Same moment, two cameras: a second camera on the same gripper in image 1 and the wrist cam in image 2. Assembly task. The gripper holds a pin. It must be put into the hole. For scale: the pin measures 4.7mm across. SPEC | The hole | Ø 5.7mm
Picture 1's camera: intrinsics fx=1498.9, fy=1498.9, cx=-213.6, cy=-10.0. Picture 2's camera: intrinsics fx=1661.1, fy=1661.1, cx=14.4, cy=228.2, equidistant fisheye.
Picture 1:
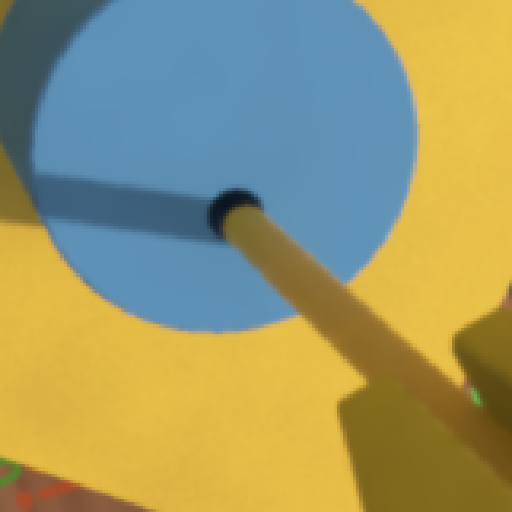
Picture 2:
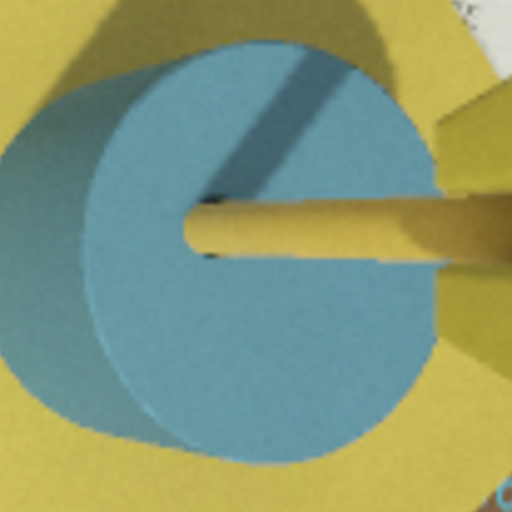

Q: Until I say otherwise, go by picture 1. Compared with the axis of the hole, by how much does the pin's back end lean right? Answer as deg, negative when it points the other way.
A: +1.5
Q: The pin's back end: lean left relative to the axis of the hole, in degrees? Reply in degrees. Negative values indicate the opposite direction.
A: -1.5
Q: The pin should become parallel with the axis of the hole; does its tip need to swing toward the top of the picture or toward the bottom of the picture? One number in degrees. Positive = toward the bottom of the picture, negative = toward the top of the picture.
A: -0.9
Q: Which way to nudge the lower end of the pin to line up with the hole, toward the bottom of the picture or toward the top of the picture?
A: up
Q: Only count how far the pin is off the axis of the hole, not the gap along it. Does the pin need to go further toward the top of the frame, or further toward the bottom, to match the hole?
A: Further toward the top
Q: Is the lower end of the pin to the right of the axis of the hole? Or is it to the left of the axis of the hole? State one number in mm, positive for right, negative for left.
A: +1.0
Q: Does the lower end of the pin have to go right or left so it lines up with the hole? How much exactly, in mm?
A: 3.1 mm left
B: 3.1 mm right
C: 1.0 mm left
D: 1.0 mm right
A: C
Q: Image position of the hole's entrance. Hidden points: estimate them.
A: (235, 215)
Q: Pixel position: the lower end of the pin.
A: (244, 226)
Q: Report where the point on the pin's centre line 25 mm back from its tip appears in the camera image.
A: (338, 315)
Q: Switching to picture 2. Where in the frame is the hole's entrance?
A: (218, 226)
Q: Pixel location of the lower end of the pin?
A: (204, 228)
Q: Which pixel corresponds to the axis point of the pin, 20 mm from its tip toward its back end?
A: (315, 228)
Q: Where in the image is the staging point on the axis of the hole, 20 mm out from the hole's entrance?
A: (330, 218)
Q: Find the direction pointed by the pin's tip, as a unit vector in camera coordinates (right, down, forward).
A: [-0.35, 0.00, 0.94]
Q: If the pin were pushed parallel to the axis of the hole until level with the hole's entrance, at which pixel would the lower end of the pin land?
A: (203, 228)
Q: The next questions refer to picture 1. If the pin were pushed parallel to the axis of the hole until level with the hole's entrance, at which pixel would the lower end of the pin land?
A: (244, 226)
